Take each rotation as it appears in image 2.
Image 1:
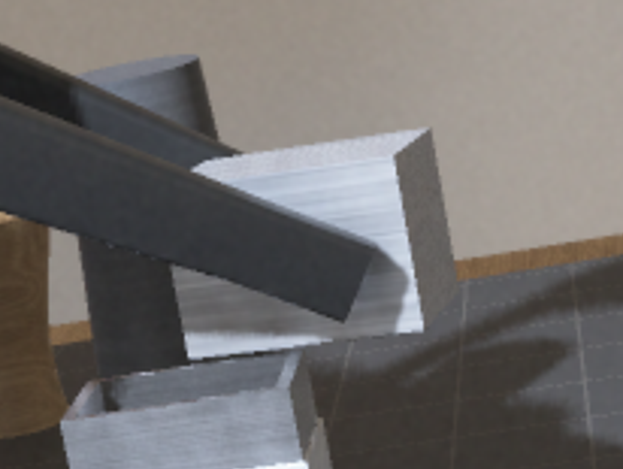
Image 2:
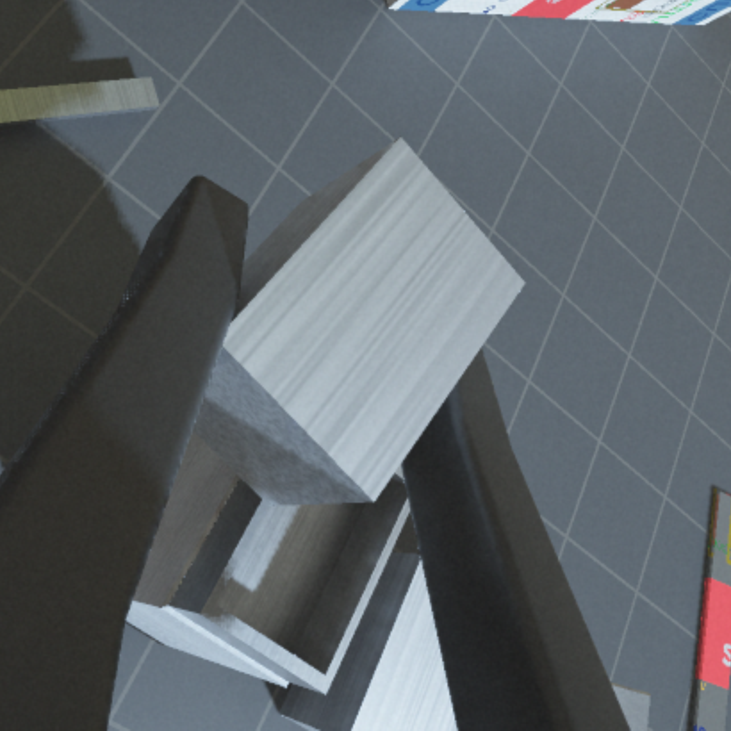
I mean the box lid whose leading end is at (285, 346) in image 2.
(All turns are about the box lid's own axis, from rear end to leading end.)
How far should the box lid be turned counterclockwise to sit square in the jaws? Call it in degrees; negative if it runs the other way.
19
